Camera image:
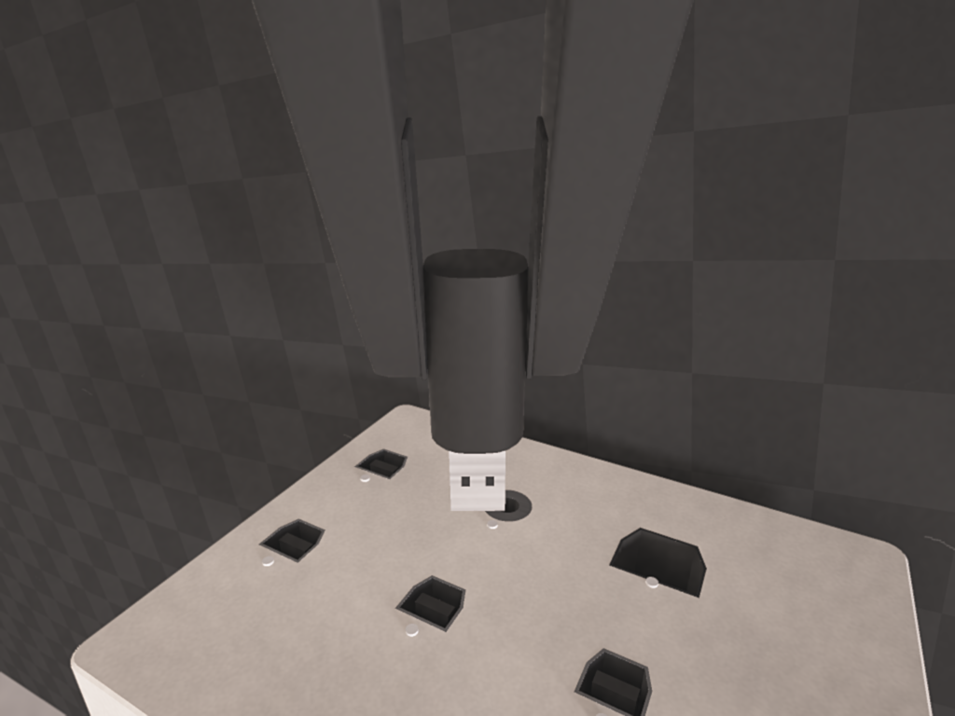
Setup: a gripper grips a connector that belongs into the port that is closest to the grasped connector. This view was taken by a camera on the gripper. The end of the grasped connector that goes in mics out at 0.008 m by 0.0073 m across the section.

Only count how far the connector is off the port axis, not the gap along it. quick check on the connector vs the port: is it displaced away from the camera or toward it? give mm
away from the camera, 1.9 mm
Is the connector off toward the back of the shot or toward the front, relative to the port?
Toward the back
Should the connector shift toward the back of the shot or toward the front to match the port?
Toward the front
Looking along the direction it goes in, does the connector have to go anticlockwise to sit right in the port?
No
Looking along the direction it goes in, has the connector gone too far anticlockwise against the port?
Yes
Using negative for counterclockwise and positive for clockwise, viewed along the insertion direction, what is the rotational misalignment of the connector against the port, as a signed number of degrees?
-28°
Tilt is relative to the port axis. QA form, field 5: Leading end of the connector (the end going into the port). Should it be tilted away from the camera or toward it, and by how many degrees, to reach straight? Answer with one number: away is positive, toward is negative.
-2°
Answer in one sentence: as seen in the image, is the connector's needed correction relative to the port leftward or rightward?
Its needed correction is leftward.
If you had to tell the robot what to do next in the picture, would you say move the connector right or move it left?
I'd say move it left.
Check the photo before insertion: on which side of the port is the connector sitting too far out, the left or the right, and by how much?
The right, 7.0 mm
